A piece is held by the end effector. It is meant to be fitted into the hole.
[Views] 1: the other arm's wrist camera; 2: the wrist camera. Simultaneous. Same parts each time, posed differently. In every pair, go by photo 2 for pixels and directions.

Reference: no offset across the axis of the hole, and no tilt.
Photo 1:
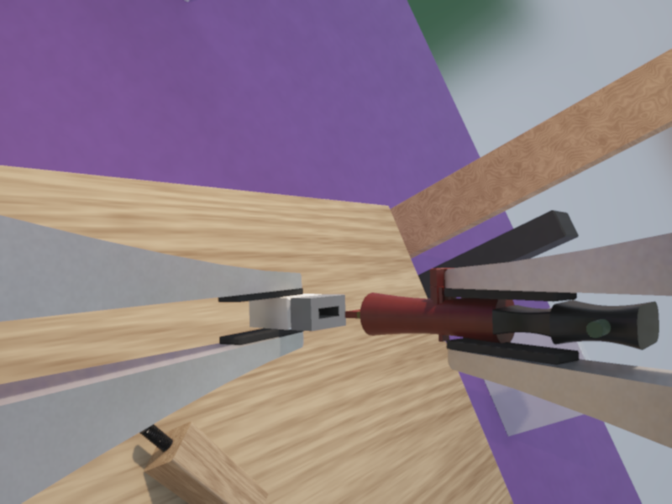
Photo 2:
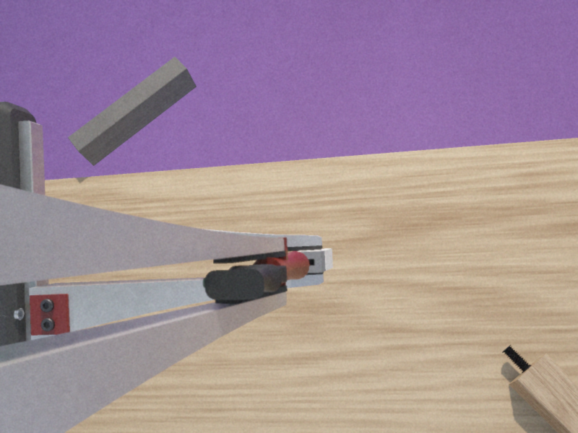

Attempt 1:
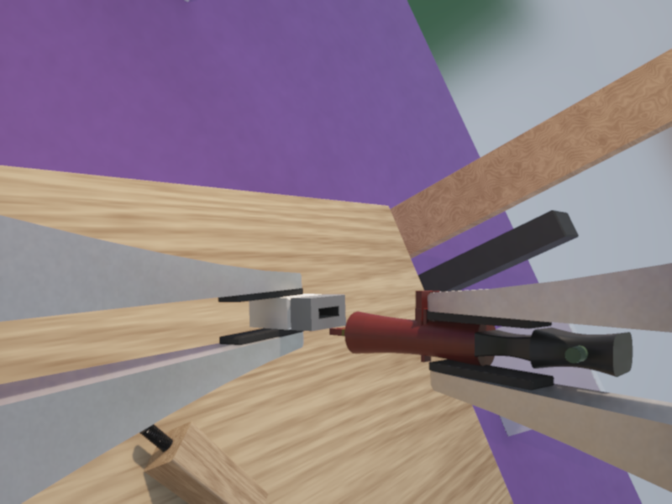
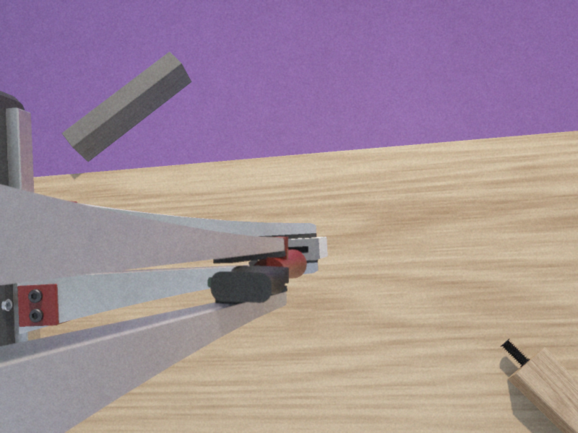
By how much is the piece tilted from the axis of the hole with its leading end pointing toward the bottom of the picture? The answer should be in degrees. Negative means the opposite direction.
-1
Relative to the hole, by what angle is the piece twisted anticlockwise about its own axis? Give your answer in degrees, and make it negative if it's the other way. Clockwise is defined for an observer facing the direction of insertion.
-4

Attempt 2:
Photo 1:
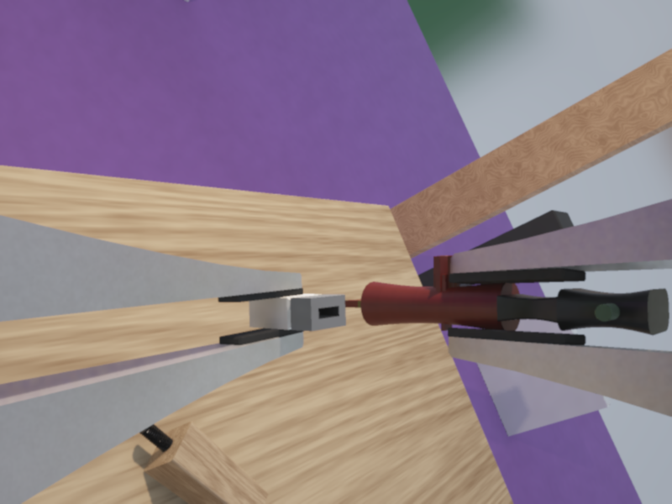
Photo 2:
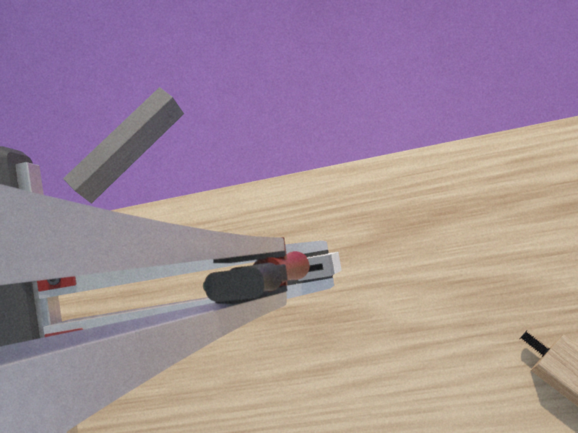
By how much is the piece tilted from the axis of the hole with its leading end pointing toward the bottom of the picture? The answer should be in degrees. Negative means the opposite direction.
0
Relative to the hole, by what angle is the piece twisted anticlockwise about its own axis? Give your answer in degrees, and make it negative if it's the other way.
-2

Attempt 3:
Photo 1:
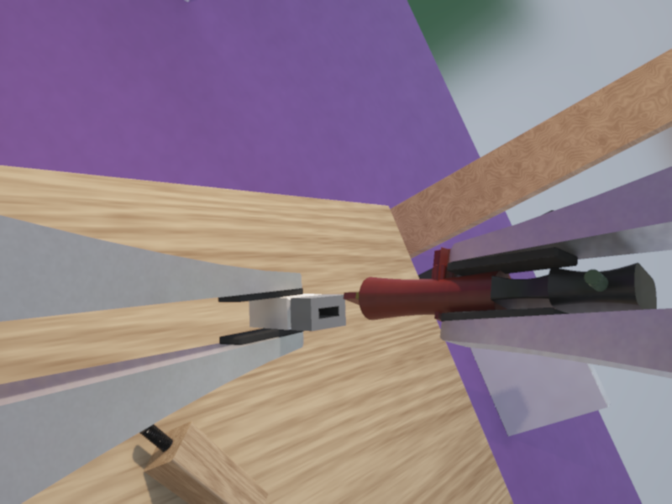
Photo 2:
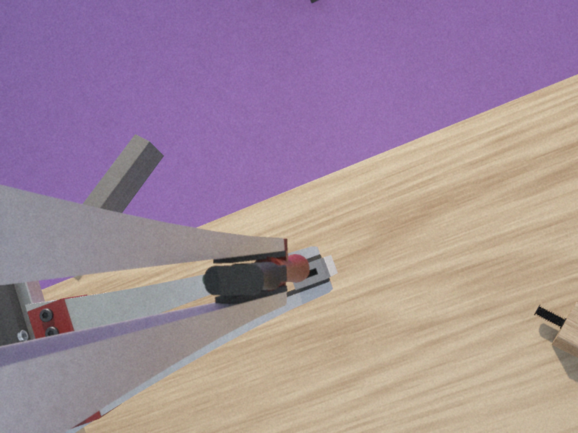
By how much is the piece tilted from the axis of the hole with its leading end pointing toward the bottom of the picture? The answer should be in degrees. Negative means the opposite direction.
2
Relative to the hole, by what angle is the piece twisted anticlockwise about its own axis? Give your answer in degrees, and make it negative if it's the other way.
-18

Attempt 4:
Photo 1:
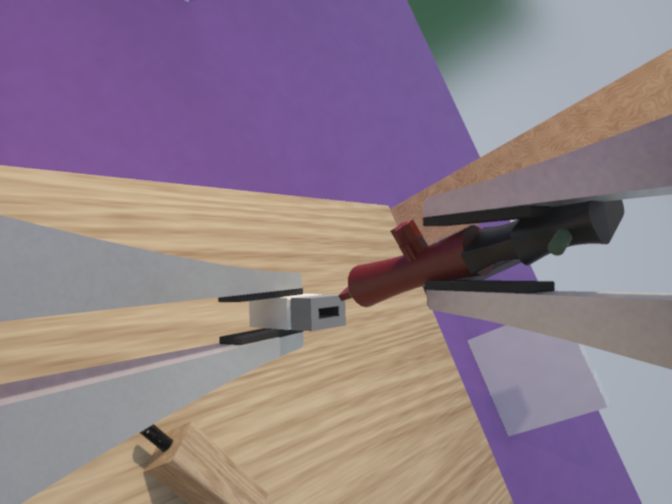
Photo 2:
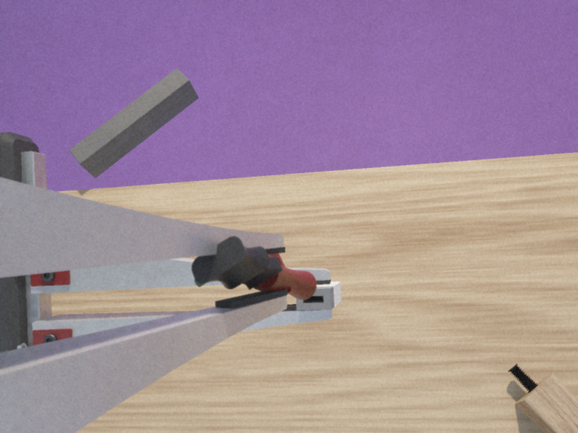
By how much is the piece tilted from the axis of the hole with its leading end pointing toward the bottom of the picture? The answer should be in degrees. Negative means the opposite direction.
13
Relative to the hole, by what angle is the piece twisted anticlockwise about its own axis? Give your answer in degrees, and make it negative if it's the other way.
28

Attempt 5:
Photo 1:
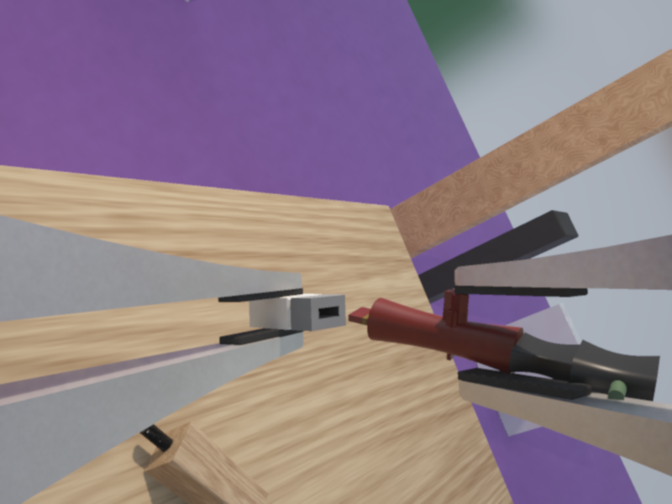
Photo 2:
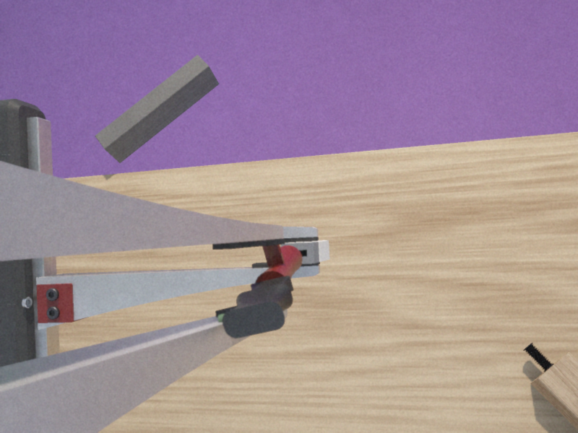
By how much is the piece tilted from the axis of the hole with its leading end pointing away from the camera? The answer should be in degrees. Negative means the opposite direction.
9
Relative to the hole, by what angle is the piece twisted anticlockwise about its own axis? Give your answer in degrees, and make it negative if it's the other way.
10
